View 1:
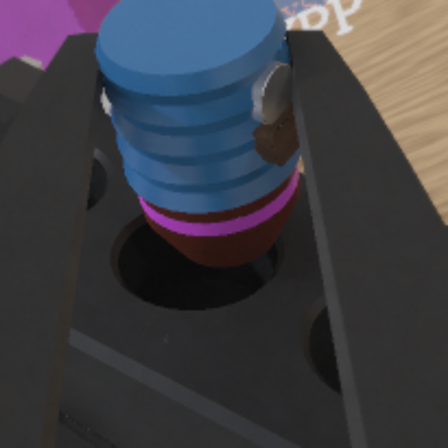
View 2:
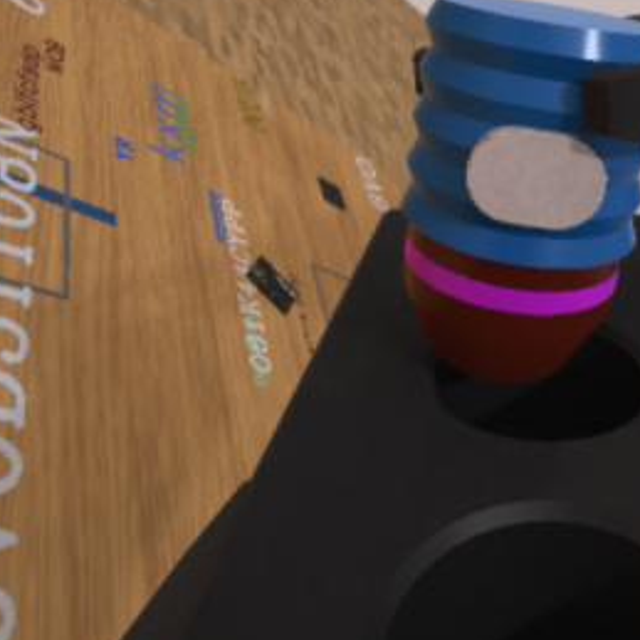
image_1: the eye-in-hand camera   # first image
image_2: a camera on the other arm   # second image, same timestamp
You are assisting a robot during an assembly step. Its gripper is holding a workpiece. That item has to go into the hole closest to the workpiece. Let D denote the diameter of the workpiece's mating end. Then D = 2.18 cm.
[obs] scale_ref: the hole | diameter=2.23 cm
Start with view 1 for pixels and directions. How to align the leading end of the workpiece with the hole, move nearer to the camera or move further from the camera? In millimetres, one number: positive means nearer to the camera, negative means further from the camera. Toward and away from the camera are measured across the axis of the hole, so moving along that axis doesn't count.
2.2
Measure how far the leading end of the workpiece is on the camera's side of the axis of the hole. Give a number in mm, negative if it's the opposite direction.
-2.2
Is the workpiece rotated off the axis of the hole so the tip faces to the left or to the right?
Right
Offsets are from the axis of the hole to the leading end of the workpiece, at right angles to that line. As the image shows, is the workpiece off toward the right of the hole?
Yes
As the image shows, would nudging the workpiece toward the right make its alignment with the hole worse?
Yes
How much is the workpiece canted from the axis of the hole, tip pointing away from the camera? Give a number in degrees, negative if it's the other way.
5.4
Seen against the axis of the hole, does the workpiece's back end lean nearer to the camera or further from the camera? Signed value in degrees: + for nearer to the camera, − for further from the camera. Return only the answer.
5.4
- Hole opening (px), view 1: (196, 250)
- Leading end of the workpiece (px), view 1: (227, 229)
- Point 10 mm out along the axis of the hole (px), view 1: (192, 192)
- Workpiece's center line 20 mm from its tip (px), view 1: (205, 117)
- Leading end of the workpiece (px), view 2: (497, 340)
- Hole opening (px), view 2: (540, 366)
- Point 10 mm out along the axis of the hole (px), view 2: (543, 277)
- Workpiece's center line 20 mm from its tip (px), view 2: (527, 163)
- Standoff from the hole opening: 1.7 mm
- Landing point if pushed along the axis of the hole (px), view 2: (497, 354)
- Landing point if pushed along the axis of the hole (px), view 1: (228, 238)
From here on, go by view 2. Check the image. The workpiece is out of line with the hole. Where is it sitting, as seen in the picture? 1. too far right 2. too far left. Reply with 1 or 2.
2
